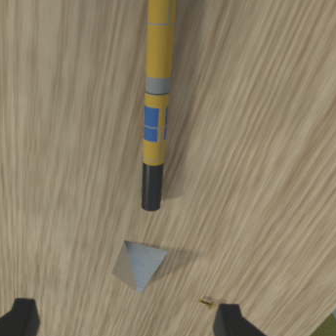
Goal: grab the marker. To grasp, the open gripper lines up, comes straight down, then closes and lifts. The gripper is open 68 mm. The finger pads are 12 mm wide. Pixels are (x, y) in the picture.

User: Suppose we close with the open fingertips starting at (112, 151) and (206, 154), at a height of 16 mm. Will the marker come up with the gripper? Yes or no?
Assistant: No
